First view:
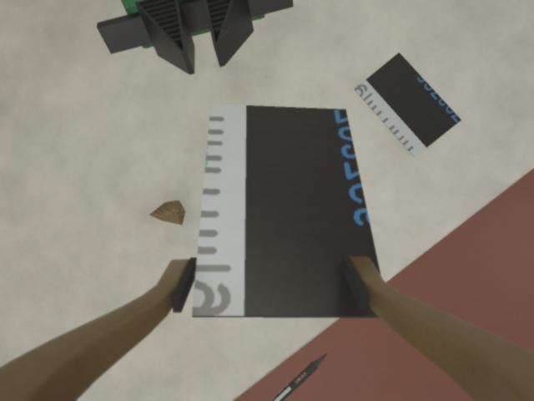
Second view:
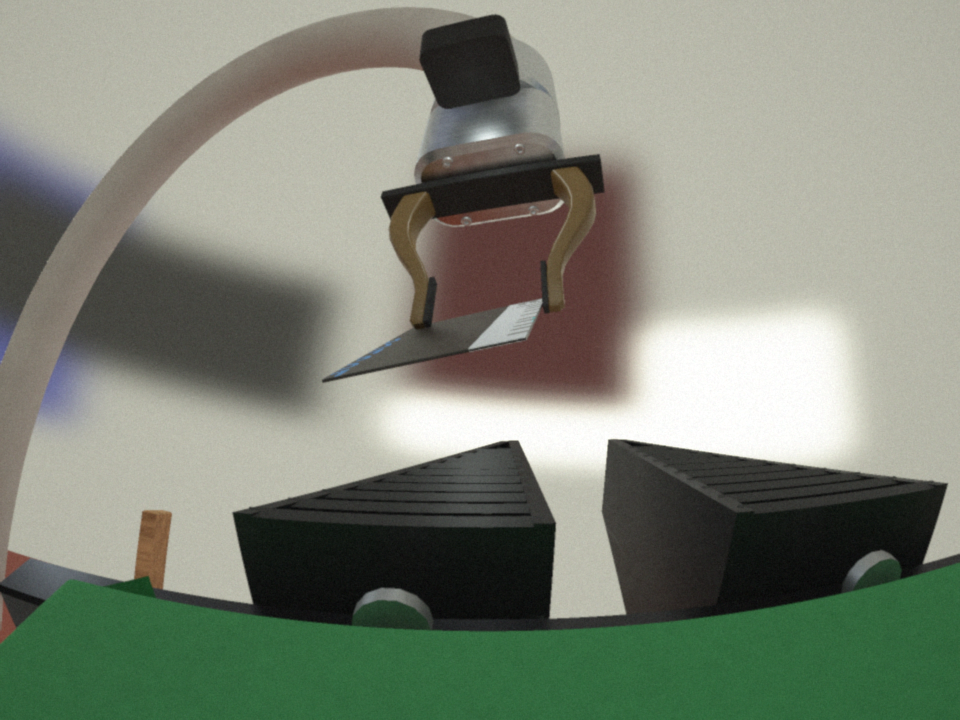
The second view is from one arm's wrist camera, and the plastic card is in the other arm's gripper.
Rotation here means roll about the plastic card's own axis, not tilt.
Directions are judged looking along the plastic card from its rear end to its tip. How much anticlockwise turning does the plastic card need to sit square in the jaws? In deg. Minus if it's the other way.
4.8

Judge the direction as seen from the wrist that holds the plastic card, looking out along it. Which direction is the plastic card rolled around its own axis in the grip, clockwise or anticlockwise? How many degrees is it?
Clockwise, 4.8°
